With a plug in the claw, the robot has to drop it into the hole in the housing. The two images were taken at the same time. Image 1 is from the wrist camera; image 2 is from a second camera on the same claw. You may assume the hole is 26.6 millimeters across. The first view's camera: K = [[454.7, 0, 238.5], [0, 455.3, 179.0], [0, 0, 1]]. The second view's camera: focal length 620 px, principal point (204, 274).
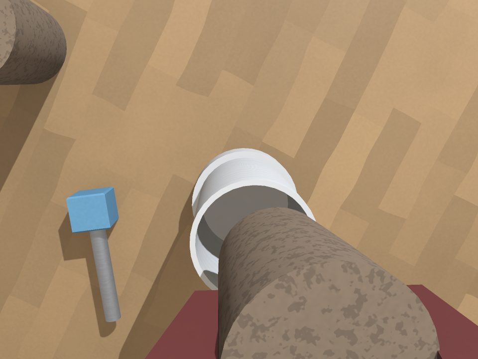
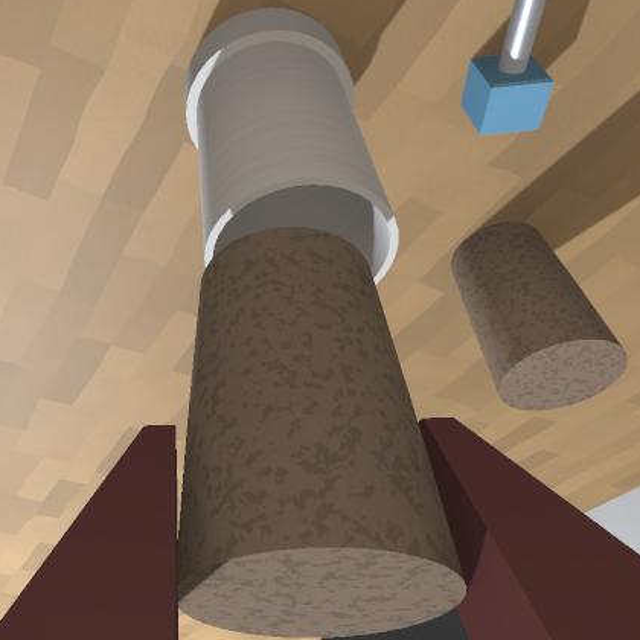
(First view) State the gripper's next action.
Swing the plug's rear end 3° left, pivoting on its tip. Move the plug 3.1 mm left and 2.5 mm to the near side. Then slide it straight in.
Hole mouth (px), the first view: (254, 243)
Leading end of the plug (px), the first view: (275, 263)
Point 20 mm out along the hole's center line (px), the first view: (262, 277)
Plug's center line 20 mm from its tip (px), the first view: (296, 303)
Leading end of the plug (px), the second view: (285, 289)
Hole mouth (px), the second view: (300, 255)
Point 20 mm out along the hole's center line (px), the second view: (323, 363)
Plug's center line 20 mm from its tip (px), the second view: (297, 417)
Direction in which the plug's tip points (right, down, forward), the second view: [0.01, -0.73, 0.69]
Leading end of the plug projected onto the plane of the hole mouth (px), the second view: (277, 248)
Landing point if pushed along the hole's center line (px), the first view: (271, 250)

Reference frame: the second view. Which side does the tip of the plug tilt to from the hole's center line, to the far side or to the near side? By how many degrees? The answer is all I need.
0°

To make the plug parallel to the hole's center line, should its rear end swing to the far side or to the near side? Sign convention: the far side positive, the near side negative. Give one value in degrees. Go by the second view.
0
